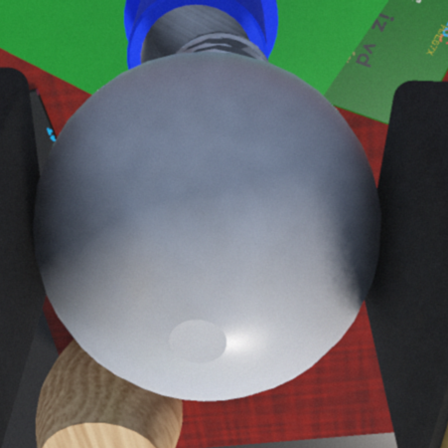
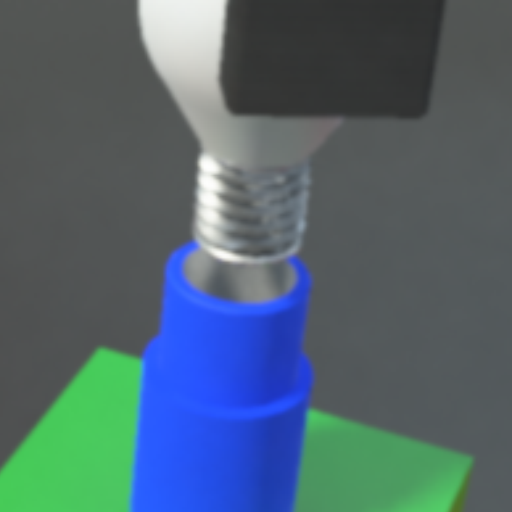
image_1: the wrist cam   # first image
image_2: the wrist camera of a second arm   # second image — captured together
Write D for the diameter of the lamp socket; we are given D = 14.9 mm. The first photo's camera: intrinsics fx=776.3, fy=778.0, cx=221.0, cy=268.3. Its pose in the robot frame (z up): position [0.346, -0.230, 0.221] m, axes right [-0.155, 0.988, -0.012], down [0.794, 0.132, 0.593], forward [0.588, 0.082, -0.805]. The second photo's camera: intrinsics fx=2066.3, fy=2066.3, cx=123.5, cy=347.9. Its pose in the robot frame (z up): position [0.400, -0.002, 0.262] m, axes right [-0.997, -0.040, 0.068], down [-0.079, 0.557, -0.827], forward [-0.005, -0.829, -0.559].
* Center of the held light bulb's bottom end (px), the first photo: (220, 84)
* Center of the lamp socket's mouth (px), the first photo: (197, 62)
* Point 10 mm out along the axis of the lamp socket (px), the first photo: (194, 93)
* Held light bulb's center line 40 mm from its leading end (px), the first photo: (203, 281)
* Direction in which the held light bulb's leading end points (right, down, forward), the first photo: [0.03, -0.60, 0.80]
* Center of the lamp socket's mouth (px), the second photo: (239, 272)
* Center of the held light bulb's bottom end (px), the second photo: (247, 240)
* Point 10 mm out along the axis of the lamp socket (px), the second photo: (247, 205)
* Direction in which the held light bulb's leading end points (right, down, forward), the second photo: [-0.06, 0.84, 0.54]
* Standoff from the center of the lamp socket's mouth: 6.7 mm
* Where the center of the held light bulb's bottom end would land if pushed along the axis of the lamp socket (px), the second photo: (241, 285)
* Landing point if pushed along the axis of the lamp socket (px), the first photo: (220, 63)
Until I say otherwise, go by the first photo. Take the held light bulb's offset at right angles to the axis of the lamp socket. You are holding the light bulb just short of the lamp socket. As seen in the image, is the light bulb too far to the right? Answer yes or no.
Yes
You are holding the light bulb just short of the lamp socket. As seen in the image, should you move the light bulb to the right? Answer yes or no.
No
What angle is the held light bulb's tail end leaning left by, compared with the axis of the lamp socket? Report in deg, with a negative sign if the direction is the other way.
1
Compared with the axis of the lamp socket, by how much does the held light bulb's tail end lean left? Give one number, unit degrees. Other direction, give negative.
1
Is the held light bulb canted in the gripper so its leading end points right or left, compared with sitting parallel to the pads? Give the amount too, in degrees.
Right, 2°
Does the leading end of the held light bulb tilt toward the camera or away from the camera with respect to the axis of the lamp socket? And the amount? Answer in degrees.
Toward, 1°
